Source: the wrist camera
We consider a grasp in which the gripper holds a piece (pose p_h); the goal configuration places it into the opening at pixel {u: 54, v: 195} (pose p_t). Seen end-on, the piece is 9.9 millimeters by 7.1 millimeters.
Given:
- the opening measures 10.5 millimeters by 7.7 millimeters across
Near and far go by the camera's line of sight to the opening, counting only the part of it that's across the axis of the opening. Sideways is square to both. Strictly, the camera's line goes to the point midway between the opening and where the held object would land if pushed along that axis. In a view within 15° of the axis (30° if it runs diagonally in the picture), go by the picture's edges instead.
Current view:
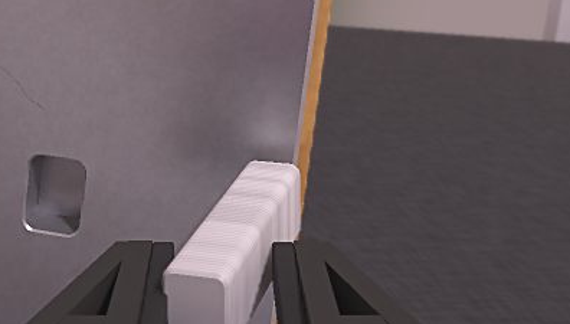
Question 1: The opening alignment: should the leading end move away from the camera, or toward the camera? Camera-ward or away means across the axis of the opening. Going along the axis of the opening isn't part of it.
Away

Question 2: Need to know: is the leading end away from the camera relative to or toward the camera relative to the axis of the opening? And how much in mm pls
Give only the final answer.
Toward, 16.6 mm

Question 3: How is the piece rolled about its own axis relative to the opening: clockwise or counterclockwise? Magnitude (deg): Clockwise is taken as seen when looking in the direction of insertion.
Counterclockwise, 7°

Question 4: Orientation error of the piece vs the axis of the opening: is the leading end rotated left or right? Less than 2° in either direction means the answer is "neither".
Right

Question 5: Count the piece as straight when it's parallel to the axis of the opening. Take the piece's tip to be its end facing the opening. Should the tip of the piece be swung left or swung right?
It should be swung left.

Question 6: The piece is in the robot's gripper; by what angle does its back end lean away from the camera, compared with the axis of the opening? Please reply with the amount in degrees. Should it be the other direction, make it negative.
8
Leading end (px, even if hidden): (273, 197)
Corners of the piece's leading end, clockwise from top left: (249, 162), (297, 166), (297, 233), (250, 228)
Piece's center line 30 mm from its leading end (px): (203, 305)
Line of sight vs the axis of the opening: 24°
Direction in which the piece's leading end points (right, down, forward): [0.28, -0.21, 0.94]
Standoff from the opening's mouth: 3.8 mm
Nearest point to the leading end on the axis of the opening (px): (46, 204)
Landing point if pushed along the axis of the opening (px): (275, 188)
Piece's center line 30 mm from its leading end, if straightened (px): (249, 290)
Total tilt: 10°
